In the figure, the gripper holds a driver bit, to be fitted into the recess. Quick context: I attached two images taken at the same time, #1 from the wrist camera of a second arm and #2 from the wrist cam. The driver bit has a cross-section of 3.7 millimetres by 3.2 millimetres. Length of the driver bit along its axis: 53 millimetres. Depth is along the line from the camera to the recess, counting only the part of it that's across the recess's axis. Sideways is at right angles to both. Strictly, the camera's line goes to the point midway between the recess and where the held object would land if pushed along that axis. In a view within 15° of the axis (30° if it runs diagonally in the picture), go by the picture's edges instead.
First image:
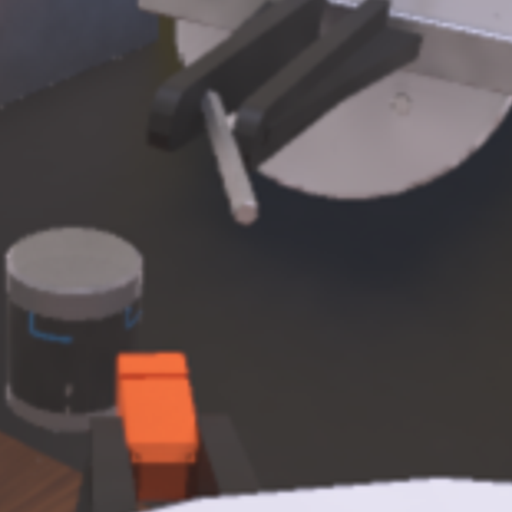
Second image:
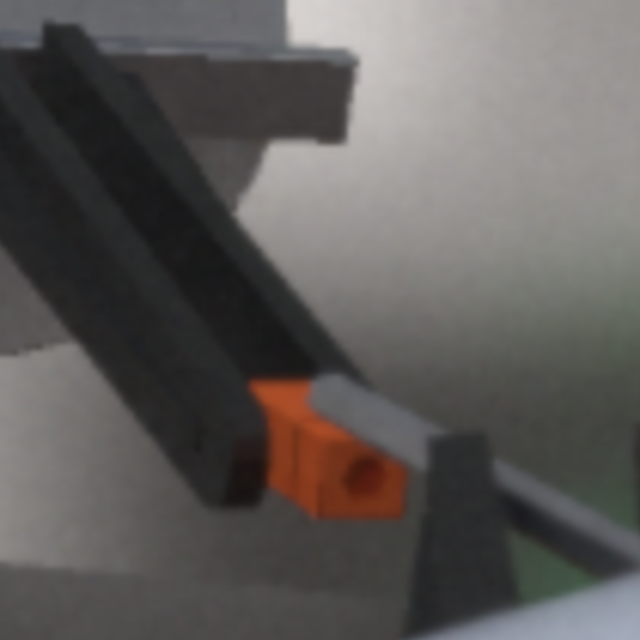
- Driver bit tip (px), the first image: [246, 213]
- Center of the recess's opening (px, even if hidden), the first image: [150, 380]
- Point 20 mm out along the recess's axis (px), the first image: [141, 313]
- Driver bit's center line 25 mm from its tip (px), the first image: [226, 154]
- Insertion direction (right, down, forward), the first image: [-0.01, 0.42, -0.91]
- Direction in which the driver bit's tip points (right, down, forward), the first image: [-0.01, 0.42, -0.91]
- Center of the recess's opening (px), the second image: [365, 477]
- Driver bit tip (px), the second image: [327, 395]
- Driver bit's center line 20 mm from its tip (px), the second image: [432, 454]
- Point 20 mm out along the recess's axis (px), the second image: [458, 535]
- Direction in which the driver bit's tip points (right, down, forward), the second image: [-0.37, -0.16, 0.92]
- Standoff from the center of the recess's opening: 2.53 cm
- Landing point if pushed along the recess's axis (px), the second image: [217, 333]
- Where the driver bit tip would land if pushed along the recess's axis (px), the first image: [270, 287]
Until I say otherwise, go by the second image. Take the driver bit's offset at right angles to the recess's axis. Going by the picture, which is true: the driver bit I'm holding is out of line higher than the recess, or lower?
higher
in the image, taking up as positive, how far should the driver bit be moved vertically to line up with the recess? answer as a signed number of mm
-4.3 mm
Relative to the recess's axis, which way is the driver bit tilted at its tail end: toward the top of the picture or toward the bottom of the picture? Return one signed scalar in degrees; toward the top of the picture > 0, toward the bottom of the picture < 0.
0
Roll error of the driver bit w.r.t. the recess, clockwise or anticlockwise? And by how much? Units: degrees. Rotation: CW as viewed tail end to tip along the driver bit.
Unclear from this view: somewhere between 11° anticlockwise and 41° anticlockwise. I'd look again from closer, or from another side.
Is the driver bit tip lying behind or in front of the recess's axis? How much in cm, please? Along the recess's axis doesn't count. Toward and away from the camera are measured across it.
1.91 cm in front
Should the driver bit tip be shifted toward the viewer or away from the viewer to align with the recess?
Away
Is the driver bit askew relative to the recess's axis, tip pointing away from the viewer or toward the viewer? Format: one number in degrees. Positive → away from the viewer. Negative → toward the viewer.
0
